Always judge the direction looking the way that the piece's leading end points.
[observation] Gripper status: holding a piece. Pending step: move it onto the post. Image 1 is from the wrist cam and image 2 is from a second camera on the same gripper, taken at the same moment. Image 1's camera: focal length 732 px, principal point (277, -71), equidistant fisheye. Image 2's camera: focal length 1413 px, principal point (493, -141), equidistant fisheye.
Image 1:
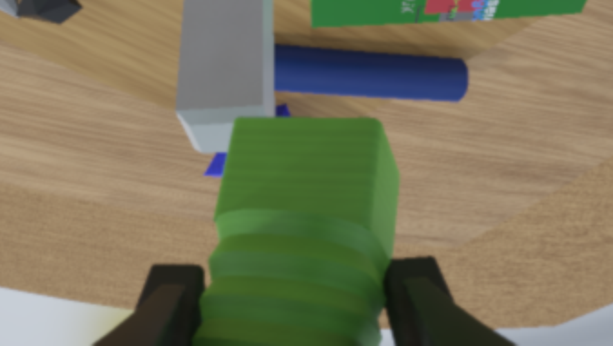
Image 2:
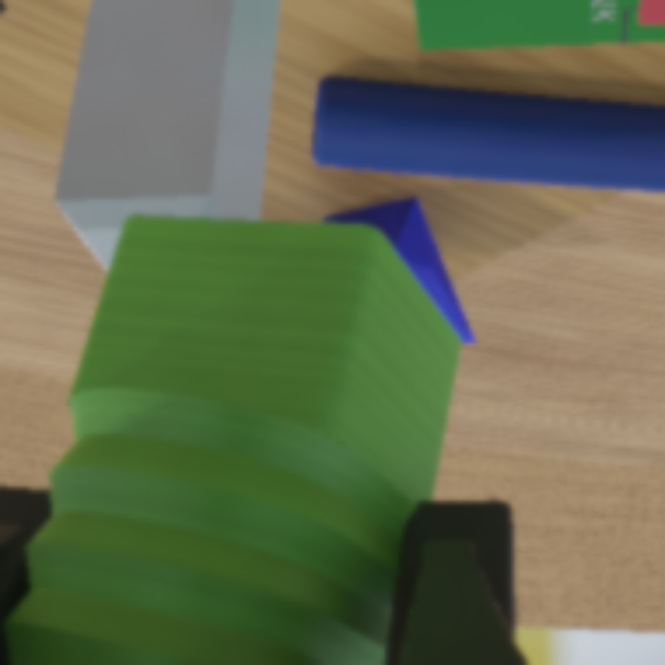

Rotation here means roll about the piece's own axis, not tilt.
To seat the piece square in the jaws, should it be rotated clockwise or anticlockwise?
Clockwise
